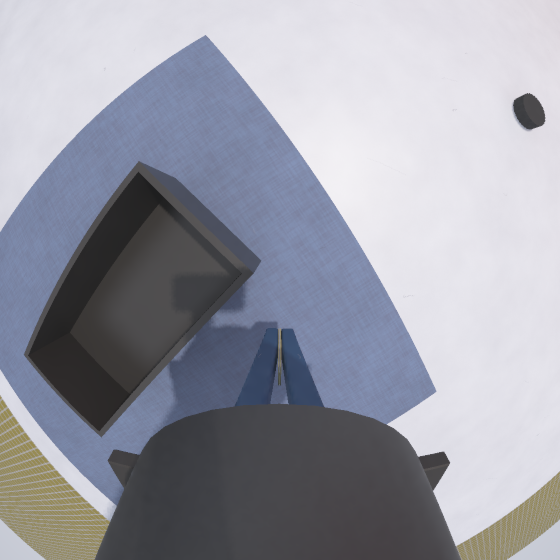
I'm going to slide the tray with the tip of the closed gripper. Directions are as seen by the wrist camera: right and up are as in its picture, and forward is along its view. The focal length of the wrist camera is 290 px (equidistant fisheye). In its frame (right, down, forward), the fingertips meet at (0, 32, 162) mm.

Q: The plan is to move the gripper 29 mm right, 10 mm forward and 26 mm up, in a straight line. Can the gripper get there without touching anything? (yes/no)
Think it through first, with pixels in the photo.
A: Path of the gripper's tip: (279, 336) to (328, 290)
Height above the table: 41 mm to 27 mm
Nothing is in the way.
Answer: yes

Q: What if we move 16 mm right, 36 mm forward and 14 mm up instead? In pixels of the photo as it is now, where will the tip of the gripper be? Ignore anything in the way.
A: (303, 306)

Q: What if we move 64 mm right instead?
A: (387, 333)

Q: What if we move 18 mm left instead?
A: (247, 336)

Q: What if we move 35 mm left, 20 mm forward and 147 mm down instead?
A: (235, 503)
